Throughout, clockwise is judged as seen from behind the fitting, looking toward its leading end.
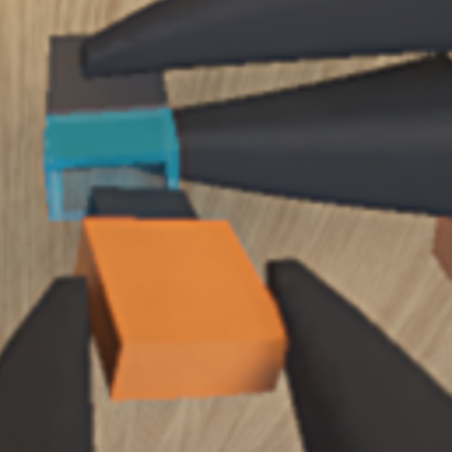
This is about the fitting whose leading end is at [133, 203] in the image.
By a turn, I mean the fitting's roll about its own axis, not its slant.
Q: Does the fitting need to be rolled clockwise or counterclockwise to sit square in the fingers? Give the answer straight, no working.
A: counterclockwise

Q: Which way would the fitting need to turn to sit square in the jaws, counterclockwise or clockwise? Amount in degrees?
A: 12.4 degrees counterclockwise

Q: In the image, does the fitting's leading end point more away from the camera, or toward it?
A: away
